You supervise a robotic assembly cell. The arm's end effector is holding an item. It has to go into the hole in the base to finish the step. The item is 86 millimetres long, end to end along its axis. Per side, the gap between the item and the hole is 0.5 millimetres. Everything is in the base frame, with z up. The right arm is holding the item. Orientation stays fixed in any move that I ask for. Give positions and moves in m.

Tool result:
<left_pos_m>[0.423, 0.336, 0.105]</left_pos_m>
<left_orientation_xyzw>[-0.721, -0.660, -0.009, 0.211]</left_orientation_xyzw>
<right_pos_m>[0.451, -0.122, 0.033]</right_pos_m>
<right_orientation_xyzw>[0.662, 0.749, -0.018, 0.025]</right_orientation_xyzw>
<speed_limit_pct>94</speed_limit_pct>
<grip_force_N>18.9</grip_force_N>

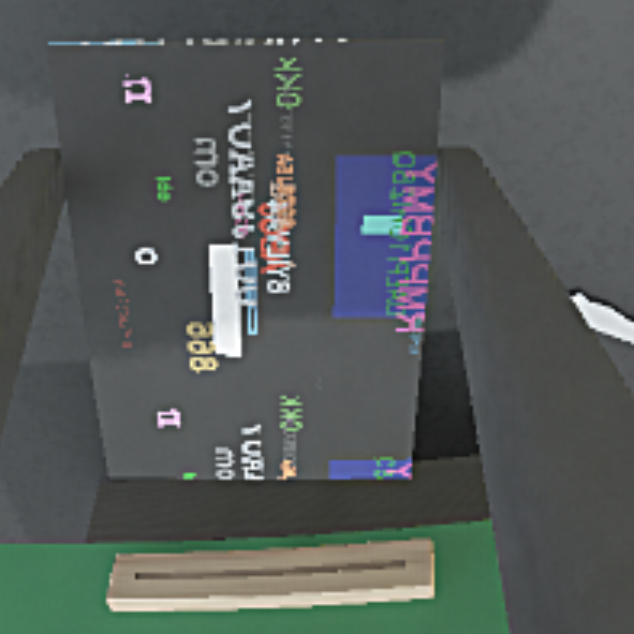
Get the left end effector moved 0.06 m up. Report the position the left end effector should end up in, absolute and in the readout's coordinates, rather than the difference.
[0.423, 0.336, 0.165]
